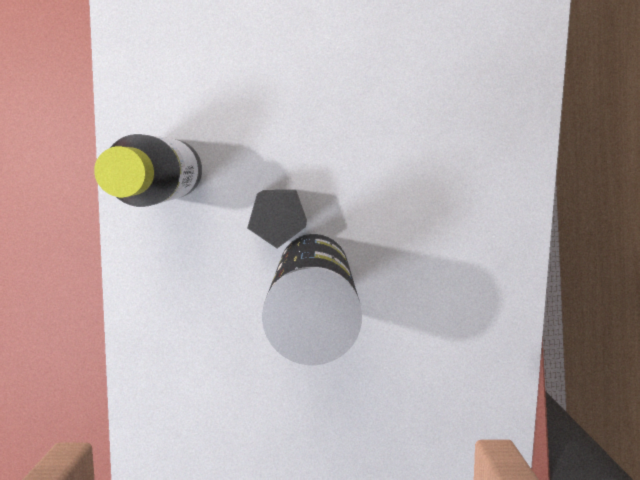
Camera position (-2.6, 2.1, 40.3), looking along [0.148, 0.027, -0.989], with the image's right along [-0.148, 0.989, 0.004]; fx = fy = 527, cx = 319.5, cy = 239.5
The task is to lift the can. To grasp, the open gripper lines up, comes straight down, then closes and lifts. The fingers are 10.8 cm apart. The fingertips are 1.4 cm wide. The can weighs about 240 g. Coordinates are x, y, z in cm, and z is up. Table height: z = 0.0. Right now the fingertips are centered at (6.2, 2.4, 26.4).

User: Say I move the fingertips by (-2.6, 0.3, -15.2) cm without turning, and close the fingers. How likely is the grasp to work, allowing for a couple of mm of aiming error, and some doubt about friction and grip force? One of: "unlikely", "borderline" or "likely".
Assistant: borderline
